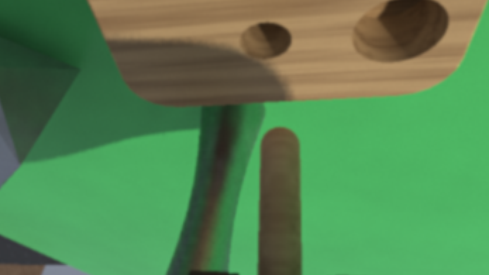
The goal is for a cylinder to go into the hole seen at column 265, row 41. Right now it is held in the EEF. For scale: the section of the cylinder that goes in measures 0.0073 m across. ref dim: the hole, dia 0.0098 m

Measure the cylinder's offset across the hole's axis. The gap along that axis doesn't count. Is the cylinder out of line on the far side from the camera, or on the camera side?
On the far side from the camera, 9.1 mm.

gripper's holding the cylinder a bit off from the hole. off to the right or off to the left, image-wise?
to the right

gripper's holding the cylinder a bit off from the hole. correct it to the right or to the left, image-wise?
to the left

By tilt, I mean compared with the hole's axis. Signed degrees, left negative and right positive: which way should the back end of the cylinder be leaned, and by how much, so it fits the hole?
+2°

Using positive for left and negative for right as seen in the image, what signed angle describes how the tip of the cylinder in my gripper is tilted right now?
-2°

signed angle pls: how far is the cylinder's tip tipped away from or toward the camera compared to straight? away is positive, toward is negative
-8°
